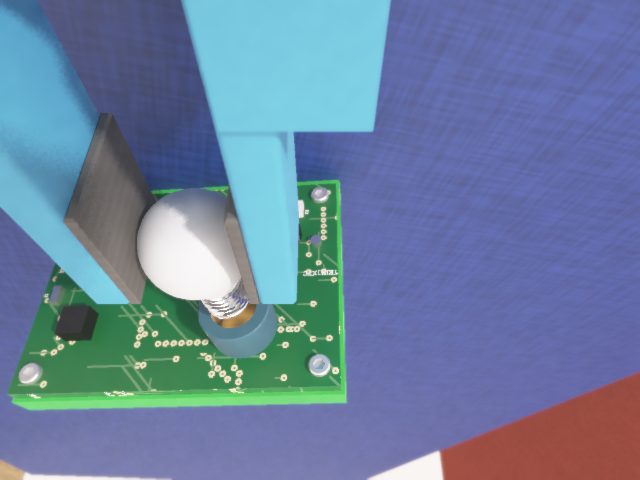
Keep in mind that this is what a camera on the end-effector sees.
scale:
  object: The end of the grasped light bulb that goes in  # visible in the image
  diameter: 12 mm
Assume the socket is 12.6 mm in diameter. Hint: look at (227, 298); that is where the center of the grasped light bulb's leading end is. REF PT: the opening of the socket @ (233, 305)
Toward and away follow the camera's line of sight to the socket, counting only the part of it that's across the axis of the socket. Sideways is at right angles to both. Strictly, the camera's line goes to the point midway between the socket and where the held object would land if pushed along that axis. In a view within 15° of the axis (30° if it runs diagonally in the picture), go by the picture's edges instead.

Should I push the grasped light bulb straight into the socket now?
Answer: Yes. It's lined up and straight, so push it straight in.
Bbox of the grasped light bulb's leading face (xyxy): [205, 279, 249, 319]
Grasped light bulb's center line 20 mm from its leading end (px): (205, 259)
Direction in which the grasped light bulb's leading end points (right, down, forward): [0.09, 0.55, 0.83]
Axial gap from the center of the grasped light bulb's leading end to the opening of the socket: 5 mm
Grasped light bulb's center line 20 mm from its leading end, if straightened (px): (205, 258)
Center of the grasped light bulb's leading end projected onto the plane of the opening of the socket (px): (232, 306)
